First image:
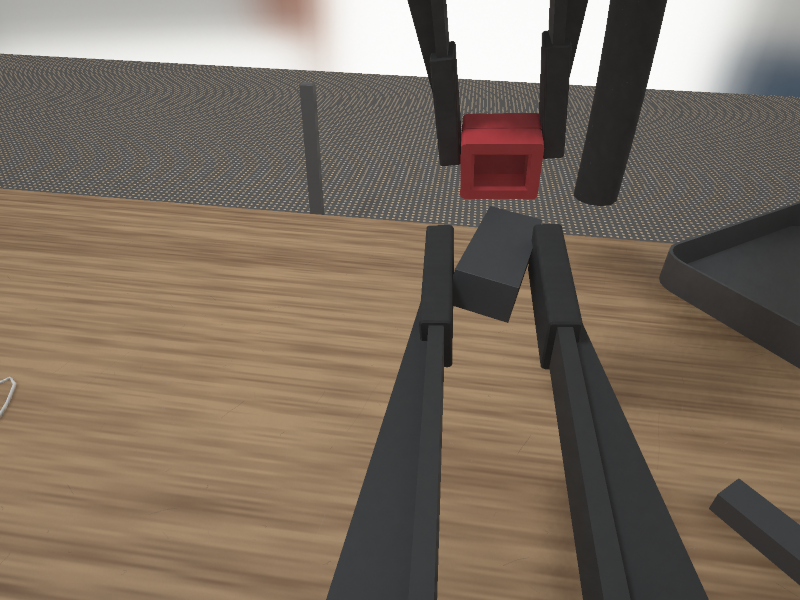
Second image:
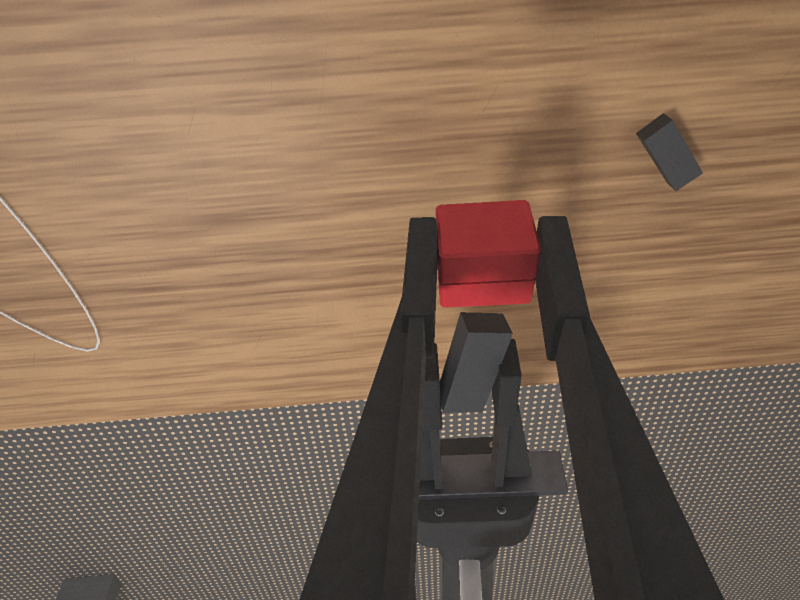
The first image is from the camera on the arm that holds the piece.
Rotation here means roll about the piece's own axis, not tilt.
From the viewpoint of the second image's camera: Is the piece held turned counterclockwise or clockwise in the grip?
Counterclockwise
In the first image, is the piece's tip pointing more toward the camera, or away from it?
Away
